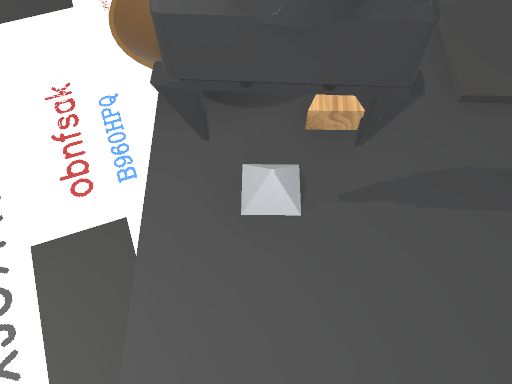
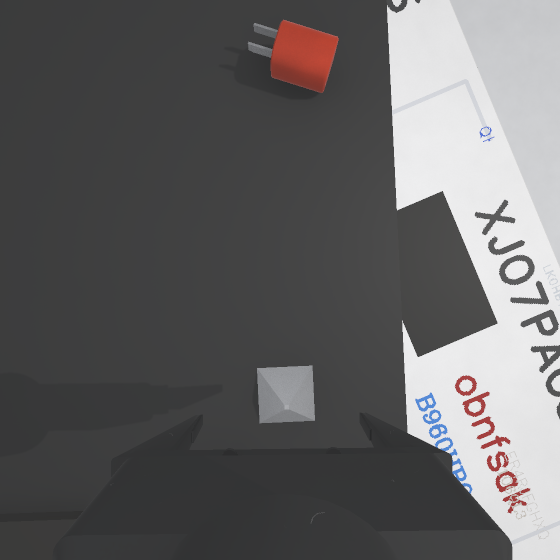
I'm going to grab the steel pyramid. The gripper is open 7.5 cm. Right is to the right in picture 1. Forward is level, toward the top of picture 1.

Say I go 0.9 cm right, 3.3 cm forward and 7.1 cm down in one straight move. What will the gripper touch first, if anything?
Nothing
